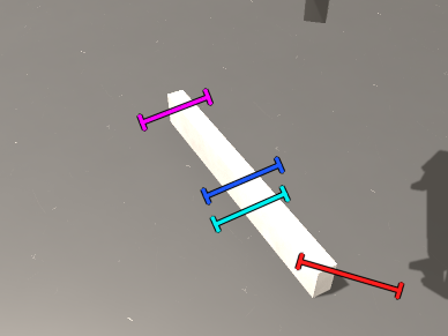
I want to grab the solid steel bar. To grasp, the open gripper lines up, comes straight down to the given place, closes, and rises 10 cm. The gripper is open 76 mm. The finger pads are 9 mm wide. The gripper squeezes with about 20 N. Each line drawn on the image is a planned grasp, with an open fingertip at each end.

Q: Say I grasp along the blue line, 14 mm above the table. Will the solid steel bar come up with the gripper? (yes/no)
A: yes
